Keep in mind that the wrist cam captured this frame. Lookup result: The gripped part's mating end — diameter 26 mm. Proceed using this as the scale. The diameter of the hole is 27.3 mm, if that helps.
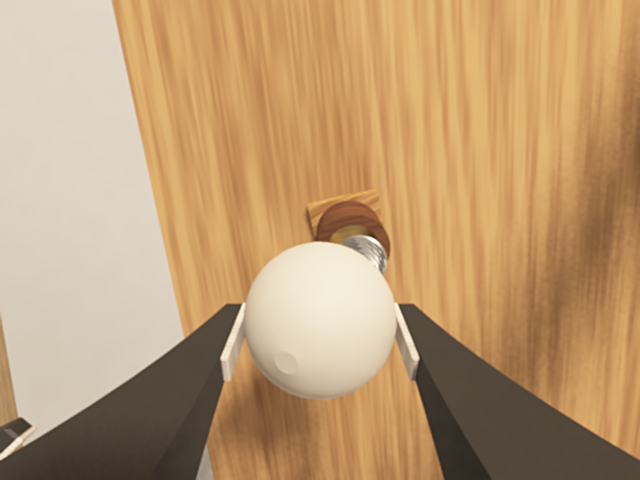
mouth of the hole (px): (353, 250)
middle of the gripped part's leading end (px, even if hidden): (362, 259)
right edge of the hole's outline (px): (379, 243)
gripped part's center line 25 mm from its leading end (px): (347, 279)
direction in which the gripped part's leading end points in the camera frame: [0.36, -0.29, 0.88]
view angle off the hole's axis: 23.1°
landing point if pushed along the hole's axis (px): (359, 251)
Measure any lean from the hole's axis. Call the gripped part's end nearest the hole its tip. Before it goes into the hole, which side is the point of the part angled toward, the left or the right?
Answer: It's angled toward the right.
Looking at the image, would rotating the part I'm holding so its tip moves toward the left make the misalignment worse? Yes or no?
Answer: No
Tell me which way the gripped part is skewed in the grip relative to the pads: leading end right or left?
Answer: right
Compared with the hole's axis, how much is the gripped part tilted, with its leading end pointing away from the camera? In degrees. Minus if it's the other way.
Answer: 8.5
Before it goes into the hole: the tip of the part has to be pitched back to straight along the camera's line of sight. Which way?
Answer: Toward the lens
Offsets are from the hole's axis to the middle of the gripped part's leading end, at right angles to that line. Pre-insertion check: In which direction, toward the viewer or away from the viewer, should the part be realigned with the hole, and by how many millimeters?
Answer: Toward the viewer, 1.7 mm
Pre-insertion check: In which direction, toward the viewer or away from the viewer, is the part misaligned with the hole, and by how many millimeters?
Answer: Away from the viewer, 1.7 mm
